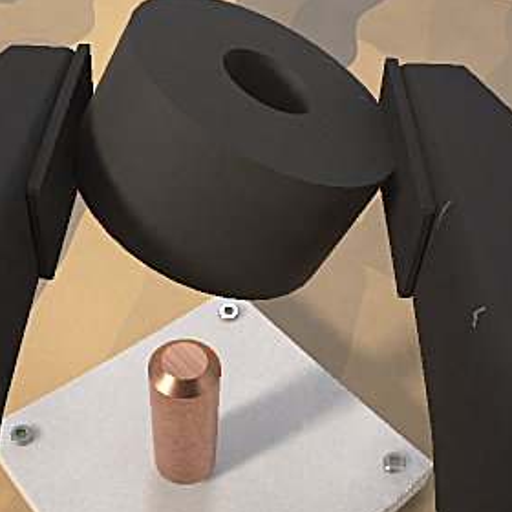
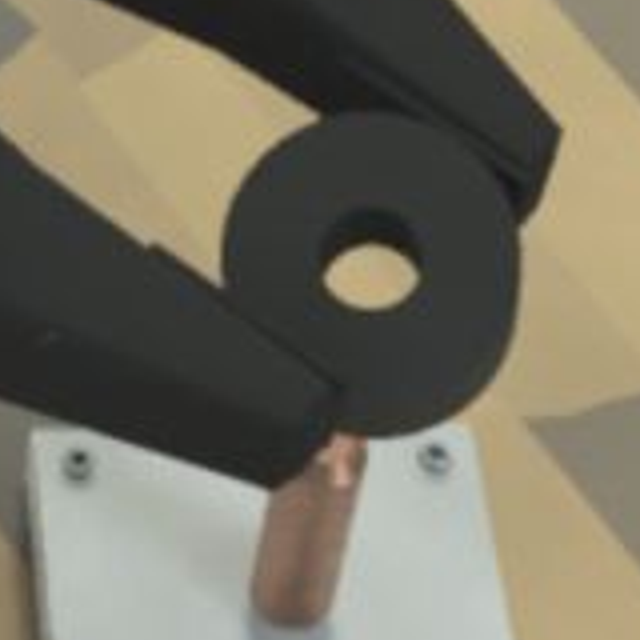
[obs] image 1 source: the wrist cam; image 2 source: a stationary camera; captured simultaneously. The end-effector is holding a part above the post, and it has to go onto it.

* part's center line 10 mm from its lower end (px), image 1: [239, 130]
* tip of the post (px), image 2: [325, 440]
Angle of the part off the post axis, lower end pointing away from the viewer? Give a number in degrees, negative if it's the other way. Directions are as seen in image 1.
-5
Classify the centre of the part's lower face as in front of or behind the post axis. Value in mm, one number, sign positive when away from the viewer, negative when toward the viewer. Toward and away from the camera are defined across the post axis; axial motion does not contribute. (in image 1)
2.3
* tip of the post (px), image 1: [184, 360]
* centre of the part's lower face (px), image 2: [372, 295]
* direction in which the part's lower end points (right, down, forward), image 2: [0.12, 0.40, 0.91]
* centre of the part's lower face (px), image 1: [200, 193]
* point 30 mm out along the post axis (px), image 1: [183, 219]
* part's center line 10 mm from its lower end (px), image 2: [371, 273]
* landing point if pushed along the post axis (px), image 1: [197, 348]
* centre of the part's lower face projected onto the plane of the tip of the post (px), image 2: [334, 460]
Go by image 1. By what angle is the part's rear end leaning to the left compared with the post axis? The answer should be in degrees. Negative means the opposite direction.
-25
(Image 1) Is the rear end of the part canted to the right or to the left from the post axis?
right
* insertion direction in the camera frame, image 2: [-0.06, 0.73, 0.68]
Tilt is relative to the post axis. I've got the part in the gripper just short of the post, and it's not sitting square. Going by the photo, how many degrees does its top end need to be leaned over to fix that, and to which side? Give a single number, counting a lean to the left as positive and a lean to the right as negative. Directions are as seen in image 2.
-4°
